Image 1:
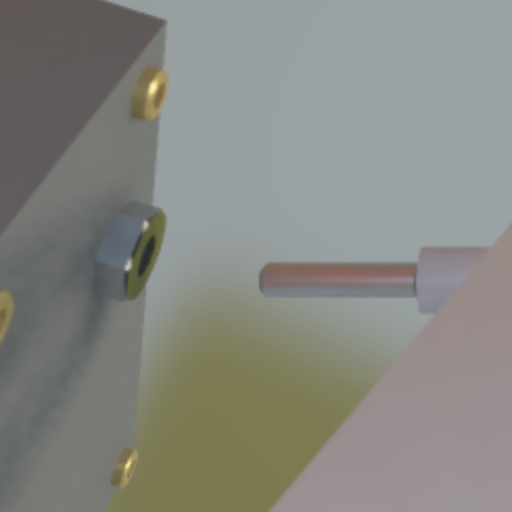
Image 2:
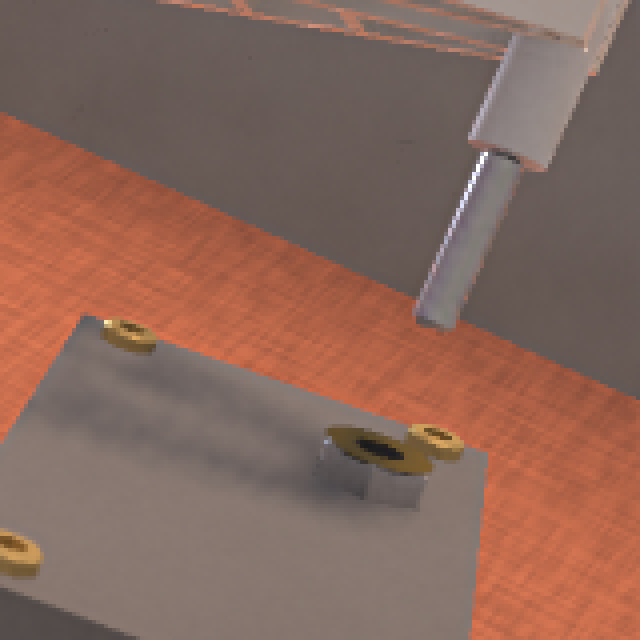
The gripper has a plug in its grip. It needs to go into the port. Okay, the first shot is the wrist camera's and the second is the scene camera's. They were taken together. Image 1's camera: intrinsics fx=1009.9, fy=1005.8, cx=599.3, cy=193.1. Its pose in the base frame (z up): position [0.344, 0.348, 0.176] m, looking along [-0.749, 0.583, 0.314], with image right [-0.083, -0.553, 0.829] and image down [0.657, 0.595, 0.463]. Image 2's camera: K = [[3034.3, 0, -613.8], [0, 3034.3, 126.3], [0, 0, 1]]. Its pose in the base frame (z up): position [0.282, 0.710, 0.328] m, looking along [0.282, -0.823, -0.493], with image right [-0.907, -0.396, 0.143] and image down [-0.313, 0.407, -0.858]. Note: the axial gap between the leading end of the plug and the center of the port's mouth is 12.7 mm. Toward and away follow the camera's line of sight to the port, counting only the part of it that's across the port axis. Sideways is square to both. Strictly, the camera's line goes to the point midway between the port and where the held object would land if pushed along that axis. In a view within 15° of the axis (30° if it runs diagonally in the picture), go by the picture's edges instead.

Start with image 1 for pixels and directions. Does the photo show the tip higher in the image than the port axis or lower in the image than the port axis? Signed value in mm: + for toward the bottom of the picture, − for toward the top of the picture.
-0.9

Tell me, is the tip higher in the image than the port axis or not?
Yes

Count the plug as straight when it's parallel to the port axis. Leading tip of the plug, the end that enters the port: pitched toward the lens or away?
Away

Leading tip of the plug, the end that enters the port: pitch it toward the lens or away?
Toward the lens

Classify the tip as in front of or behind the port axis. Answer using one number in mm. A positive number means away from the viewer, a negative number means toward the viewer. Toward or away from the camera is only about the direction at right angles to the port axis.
-0.3

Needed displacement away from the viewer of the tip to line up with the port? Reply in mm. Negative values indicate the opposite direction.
0.3
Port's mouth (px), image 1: (146, 255)
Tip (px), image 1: (262, 280)
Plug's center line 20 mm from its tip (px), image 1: (440, 280)
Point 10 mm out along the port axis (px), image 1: (236, 281)
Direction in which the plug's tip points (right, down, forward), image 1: [-1.00, 0.00, 0.00]
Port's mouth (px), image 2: (379, 449)
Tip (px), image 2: (429, 328)
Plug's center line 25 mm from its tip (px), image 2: (536, 88)
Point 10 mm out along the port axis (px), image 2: (414, 354)
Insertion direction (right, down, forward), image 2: [-0.24, 0.93, 0.28]
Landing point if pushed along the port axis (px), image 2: (385, 449)
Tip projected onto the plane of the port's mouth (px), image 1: (148, 247)

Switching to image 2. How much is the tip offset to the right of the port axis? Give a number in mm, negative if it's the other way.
0.5
